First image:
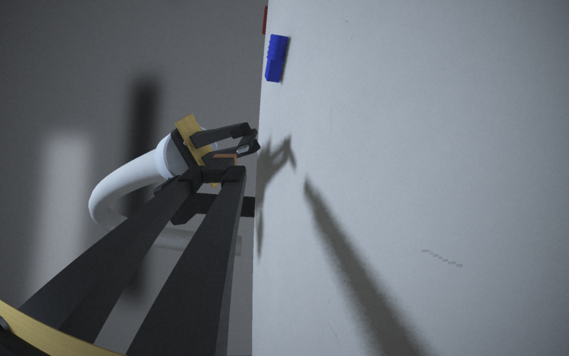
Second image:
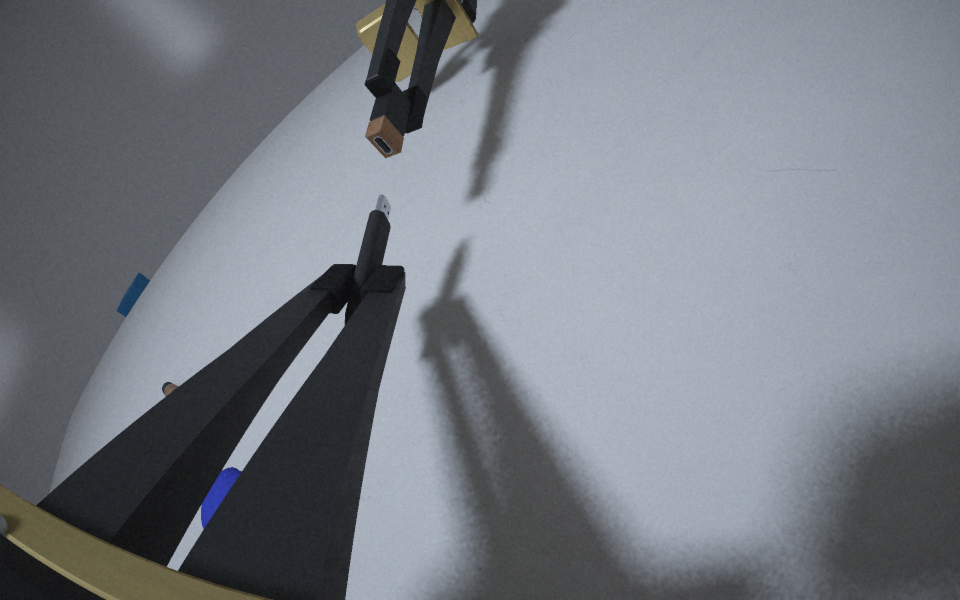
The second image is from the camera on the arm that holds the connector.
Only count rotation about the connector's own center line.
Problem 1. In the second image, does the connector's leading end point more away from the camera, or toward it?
Away
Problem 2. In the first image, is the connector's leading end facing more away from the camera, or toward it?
Toward
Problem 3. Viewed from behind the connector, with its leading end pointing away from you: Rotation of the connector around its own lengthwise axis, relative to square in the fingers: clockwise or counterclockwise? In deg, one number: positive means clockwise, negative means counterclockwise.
-7
